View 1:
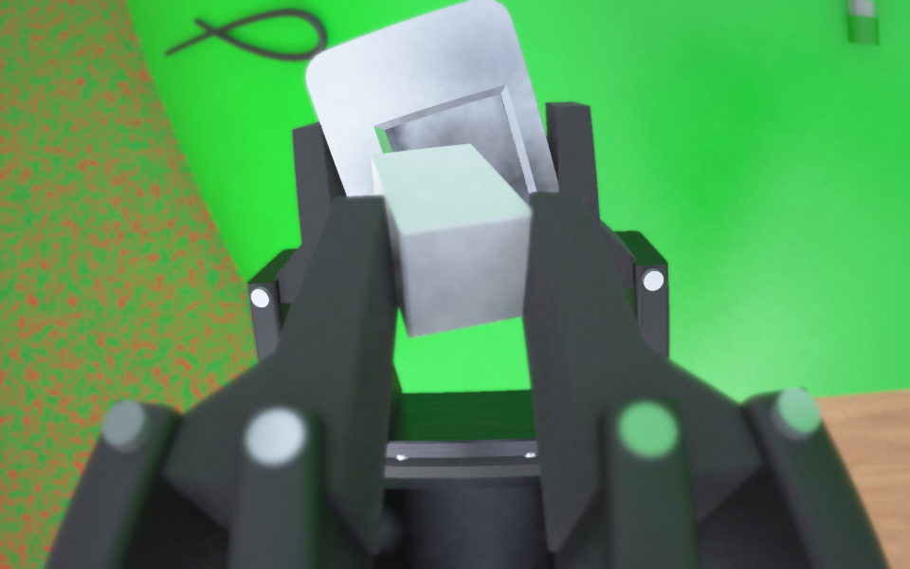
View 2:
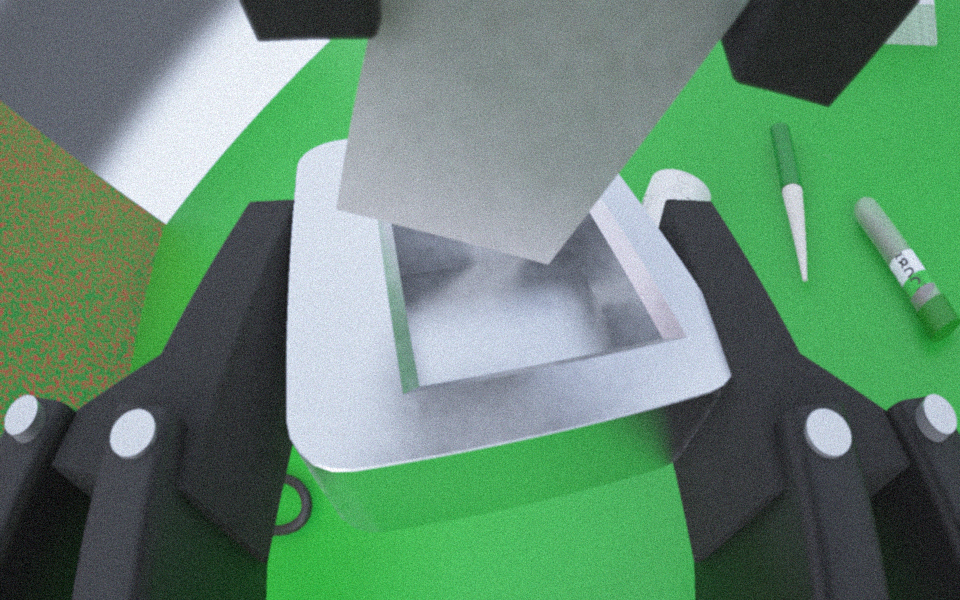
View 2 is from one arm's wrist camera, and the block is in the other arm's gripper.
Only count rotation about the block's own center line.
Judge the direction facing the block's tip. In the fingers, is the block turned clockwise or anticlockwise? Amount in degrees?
anticlockwise, 1 degree
